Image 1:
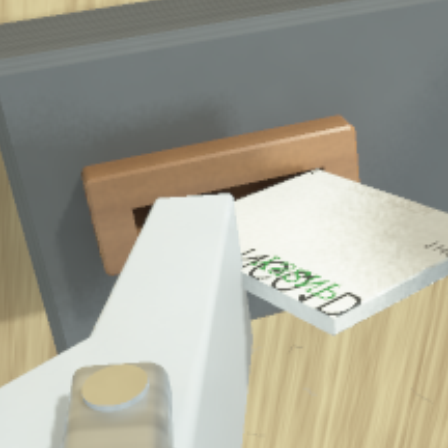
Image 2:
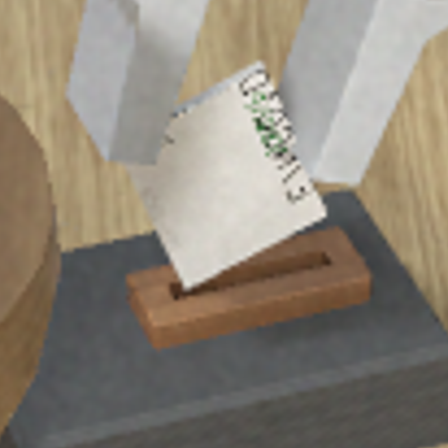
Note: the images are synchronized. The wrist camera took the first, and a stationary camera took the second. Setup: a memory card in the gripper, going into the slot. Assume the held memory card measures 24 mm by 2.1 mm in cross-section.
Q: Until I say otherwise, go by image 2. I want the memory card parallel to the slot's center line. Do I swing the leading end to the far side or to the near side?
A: Near side
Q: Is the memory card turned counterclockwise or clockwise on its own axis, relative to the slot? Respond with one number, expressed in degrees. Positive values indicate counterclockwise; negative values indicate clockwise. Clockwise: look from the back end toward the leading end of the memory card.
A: -1
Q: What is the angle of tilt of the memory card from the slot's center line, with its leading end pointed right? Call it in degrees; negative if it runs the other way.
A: 18
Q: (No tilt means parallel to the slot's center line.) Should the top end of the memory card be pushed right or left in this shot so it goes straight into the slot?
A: Right.
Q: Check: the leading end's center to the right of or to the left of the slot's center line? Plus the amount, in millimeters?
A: Right, 0.7 mm
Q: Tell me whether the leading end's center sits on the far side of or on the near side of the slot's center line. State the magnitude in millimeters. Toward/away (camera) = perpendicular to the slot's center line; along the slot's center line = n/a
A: Near side, 1.8 mm
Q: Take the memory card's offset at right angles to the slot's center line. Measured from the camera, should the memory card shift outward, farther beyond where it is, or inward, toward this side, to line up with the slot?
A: Outward
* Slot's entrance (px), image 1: (233, 200)
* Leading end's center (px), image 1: (243, 205)
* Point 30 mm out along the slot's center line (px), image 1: (301, 309)
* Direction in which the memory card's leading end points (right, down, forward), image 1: [-0.67, -0.27, 0.69]
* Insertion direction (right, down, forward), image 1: [-0.36, -0.43, 0.83]
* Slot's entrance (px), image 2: (249, 274)
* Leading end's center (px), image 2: (254, 249)
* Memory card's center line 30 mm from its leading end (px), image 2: (192, 114)
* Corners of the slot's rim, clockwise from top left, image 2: (165, 284), (323, 249), (332, 264), (174, 299)
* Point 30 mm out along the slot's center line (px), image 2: (253, 110)
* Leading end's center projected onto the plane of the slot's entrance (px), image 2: (253, 281)
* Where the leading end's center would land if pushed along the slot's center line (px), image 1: (231, 187)
